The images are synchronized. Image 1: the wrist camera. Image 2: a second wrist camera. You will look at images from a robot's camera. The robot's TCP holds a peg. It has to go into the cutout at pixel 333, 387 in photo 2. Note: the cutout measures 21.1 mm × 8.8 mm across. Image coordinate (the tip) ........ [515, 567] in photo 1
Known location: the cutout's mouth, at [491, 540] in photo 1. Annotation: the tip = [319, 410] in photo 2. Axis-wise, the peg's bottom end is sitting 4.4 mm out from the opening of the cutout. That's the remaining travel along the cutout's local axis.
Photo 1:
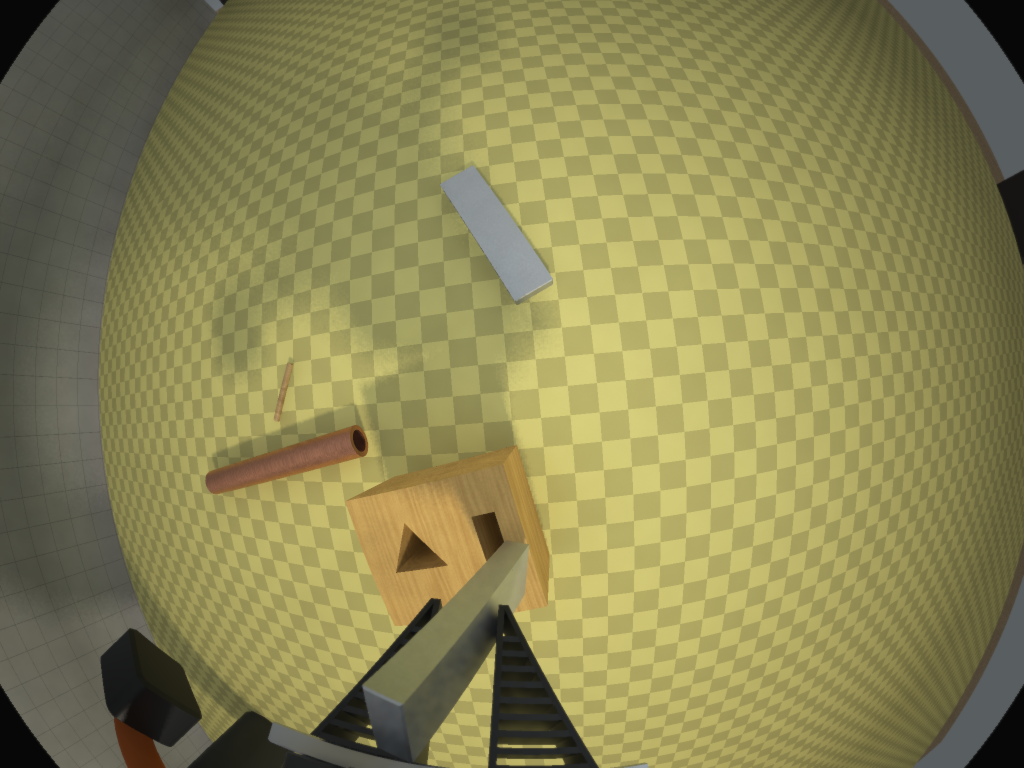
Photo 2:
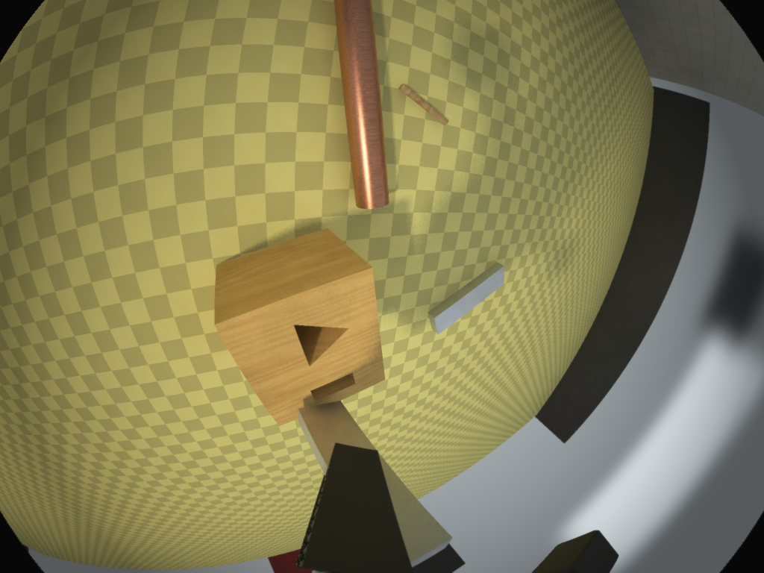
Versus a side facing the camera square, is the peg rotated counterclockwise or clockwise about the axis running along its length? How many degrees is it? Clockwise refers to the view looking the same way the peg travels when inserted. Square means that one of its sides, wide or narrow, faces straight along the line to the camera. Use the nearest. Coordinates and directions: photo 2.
clockwise, 22.3°
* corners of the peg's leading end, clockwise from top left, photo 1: [507, 541], [528, 544], [523, 592], [504, 588]
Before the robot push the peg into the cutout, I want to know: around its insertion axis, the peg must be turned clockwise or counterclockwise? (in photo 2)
Counterclockwise
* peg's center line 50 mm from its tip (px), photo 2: [372, 494]
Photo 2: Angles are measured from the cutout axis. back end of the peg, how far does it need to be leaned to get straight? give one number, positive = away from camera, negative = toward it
+10.6°
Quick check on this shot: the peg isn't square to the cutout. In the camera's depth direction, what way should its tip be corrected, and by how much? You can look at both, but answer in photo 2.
Toward the camera, 10.6°
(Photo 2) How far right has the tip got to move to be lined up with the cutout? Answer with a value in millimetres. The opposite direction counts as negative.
11
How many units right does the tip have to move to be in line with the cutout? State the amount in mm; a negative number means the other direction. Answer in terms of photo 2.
11
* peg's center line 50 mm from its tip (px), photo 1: [454, 649]
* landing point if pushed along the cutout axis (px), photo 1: [517, 562]
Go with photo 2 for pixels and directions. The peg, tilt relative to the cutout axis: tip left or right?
left
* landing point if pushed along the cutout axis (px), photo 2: [316, 403]
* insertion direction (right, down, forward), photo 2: [-0.49, -0.46, 0.74]
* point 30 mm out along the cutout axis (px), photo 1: [474, 578]
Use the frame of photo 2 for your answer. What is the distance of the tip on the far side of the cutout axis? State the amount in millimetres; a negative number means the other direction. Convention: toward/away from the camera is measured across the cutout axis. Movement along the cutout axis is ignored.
6
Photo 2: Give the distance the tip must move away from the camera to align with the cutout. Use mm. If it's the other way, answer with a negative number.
-6
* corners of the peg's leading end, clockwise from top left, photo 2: [298, 408], [339, 400], [338, 412], [299, 420]
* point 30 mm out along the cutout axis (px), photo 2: [362, 438]
